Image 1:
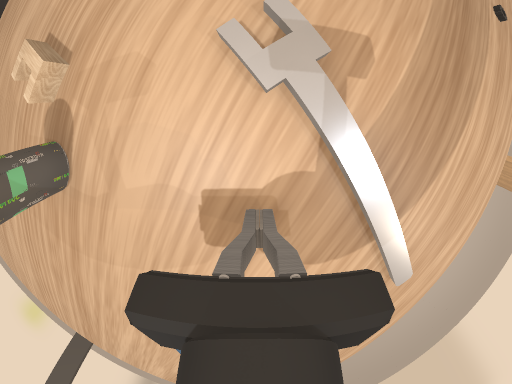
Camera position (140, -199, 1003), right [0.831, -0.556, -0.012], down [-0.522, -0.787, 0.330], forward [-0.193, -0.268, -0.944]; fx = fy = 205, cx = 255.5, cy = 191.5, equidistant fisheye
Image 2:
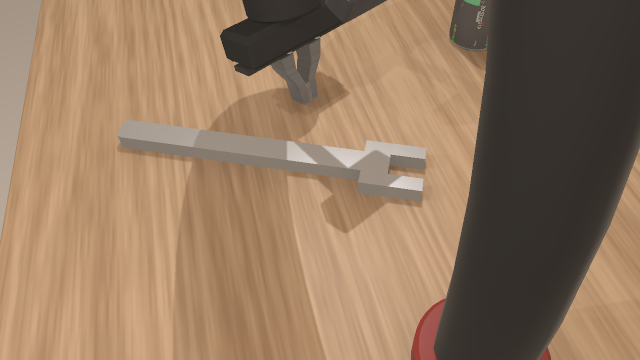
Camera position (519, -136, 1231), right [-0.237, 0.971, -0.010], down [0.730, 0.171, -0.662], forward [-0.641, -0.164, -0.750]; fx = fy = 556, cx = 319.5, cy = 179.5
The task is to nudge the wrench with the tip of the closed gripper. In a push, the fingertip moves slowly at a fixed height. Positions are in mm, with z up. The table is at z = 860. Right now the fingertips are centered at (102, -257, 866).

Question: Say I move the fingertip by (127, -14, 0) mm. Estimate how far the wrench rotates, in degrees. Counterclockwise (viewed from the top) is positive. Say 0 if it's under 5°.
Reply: 21
